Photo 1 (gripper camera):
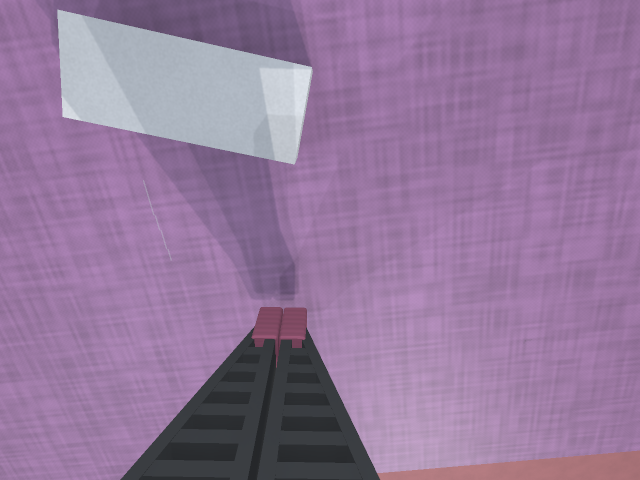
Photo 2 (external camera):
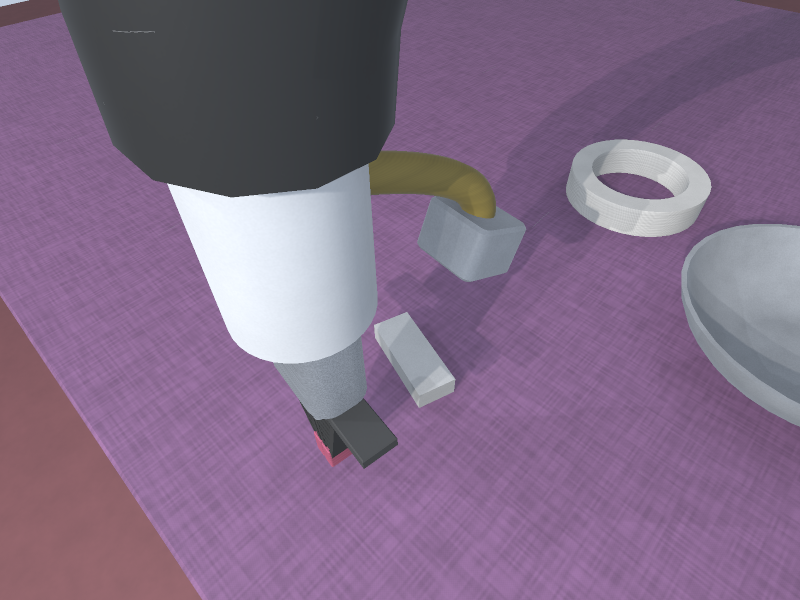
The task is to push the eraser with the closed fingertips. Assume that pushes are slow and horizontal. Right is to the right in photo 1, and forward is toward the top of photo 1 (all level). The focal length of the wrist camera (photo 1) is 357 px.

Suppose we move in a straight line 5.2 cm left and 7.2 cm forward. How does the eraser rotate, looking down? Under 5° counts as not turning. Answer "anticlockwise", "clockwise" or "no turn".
clockwise
